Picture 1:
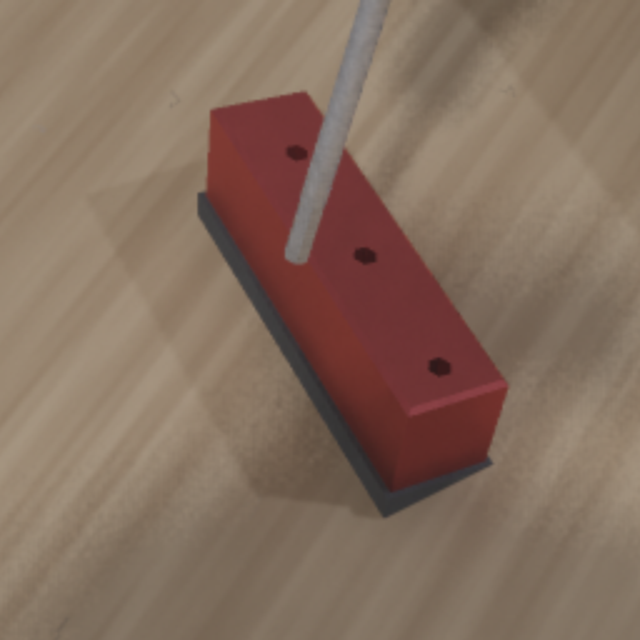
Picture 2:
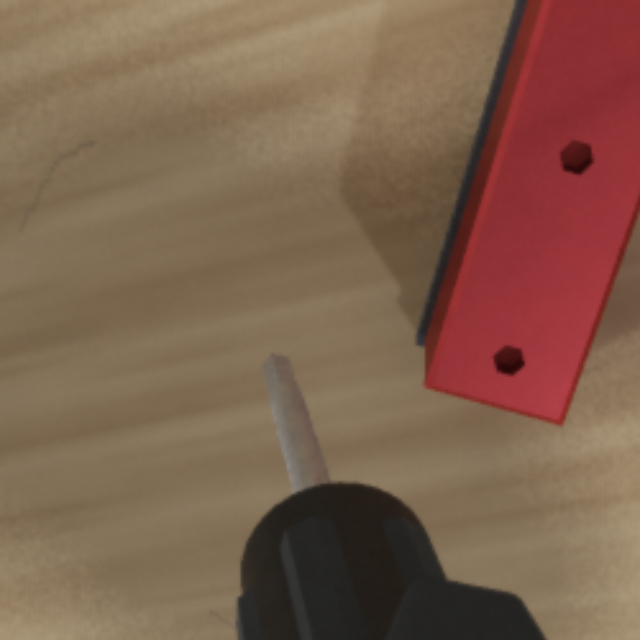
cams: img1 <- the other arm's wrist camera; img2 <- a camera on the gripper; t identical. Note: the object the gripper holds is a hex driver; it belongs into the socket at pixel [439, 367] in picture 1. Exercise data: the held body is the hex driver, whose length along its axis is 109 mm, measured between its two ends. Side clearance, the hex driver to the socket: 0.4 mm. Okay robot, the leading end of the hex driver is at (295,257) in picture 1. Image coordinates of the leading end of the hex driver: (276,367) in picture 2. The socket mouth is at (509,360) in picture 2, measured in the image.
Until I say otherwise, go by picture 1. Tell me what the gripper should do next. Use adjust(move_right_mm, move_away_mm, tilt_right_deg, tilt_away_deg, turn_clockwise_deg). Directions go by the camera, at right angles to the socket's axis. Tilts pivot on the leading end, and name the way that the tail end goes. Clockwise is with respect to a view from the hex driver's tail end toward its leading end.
adjust(25.3, 15.4, -8, -8, 3)

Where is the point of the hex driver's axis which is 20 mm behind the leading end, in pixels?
(331,141)

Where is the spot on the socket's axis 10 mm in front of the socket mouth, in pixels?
(449,326)

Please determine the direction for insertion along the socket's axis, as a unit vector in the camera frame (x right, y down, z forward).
[-0.21, 0.54, 0.82]

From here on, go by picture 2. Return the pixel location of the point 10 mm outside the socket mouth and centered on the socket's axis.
(512,385)

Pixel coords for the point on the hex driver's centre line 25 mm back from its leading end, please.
(302,453)

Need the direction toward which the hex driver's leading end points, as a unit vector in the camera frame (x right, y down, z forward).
[-0.17, -0.48, 0.86]

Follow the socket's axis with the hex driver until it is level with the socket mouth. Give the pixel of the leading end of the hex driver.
(300,286)

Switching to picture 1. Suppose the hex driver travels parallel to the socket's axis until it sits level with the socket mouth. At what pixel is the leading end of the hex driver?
(277,404)
